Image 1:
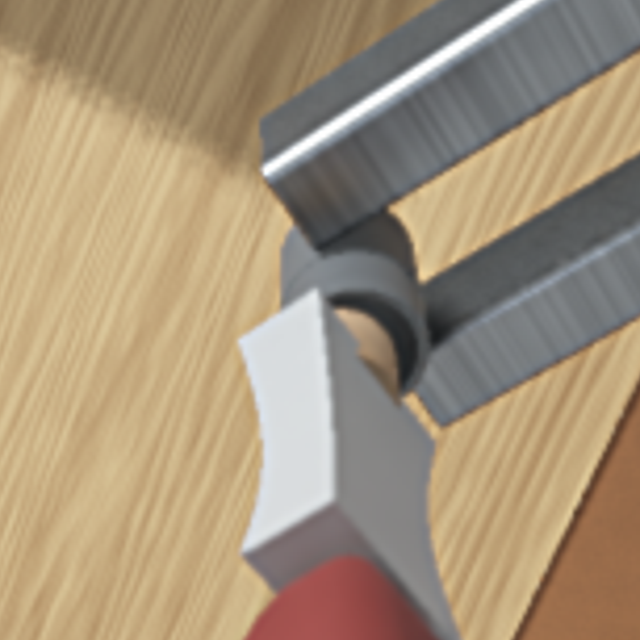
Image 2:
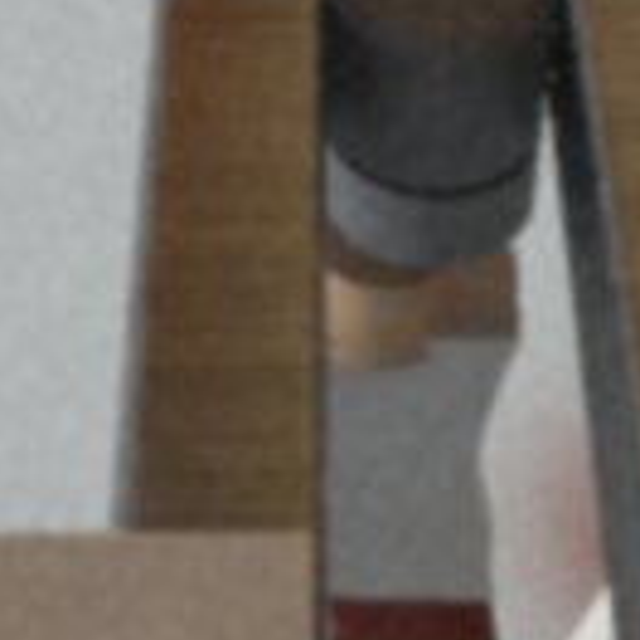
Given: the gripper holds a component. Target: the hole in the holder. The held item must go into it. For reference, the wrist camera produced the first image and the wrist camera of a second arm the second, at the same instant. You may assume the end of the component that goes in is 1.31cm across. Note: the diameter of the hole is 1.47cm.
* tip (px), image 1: (337, 359)
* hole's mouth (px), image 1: (356, 353)
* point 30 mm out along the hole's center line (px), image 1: (371, 498)
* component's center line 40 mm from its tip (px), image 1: (355, 568)
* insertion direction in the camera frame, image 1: [-0.03, -0.68, 0.74]
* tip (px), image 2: (383, 232)
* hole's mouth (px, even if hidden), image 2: (429, 190)
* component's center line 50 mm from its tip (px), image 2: (371, 570)
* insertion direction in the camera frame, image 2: [0.01, -0.74, -0.67]
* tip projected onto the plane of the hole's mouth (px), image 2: (384, 184)
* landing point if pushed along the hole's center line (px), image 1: (335, 333)
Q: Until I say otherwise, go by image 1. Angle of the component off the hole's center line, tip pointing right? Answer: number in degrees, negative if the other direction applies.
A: 0
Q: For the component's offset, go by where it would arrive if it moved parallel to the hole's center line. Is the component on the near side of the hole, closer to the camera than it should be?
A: Yes
